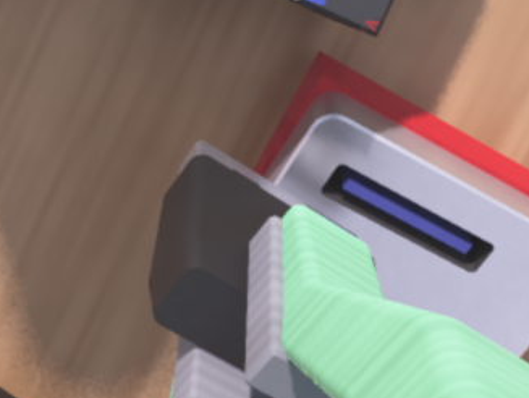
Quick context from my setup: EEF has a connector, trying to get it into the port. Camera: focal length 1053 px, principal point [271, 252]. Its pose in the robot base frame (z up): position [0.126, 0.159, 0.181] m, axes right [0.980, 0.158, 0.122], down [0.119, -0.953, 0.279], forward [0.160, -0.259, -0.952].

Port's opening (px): [408, 219]
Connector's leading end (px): [270, 202]
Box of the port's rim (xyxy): [318, 161, 496, 274]
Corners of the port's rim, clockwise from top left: [339, 161], [496, 246], [473, 274], [318, 192]
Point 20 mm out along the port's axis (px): [419, 290]
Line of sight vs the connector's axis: 30 degrees
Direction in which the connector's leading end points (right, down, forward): [0.00, -0.54, 0.84]
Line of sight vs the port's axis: 31 degrees
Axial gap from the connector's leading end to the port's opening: 7 mm
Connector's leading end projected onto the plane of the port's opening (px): [272, 180]
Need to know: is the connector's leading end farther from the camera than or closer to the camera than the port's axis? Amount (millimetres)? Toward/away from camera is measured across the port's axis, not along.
8 mm closer
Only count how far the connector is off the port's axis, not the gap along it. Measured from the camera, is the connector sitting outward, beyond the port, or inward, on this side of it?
Inward
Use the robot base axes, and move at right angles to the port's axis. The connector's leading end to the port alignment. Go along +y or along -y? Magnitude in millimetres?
3 mm -y
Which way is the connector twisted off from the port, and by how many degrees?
Clockwise, 5°
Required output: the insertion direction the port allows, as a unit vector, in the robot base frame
[0.11, 0.29, -0.95]
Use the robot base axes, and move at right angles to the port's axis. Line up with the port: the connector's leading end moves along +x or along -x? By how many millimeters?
22 mm +x
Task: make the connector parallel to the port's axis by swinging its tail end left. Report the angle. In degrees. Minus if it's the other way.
2
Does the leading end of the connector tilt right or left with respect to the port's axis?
Left
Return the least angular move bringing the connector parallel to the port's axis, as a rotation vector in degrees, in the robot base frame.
[0, -2, -1]
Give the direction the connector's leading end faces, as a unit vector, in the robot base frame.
[0.07, 0.29, -0.95]
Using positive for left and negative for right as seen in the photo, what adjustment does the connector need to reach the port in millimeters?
-21 mm
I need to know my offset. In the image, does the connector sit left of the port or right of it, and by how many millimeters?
Left of it, 21 mm
